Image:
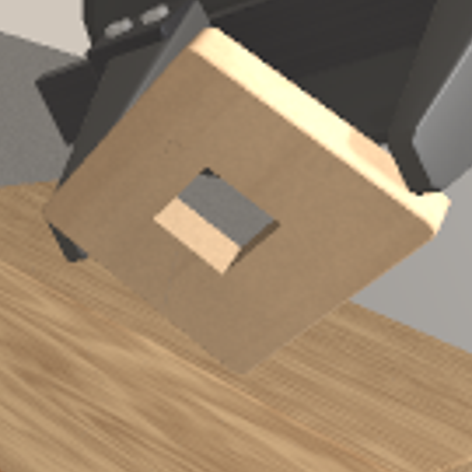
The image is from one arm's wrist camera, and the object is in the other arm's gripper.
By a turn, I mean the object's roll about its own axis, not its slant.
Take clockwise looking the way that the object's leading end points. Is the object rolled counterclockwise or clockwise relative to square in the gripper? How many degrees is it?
28.9° clockwise
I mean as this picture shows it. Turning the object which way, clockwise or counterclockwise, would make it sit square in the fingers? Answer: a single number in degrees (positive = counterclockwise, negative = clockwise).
-28.9
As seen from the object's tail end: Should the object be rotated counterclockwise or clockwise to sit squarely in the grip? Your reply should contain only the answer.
Counterclockwise
